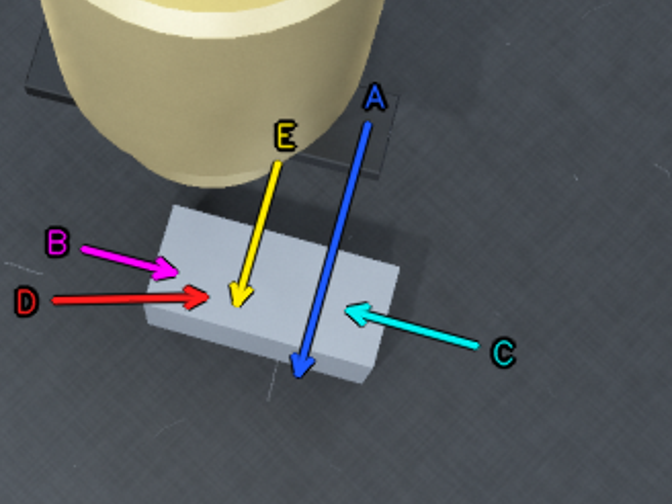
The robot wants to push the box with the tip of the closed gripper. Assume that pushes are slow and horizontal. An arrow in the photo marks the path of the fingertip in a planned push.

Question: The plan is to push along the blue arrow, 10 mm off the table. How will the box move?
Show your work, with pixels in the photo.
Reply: The push goes from (367, 124) to (298, 374).
In the photo, it goes mostly down.
The center of mass is at (269, 296).
The push's line passes right of the center of mass.
Pushing down, right of the center of mass, turns it clockwise.
Answer: It slides, and turns clockwise by about 45° (seen from above).
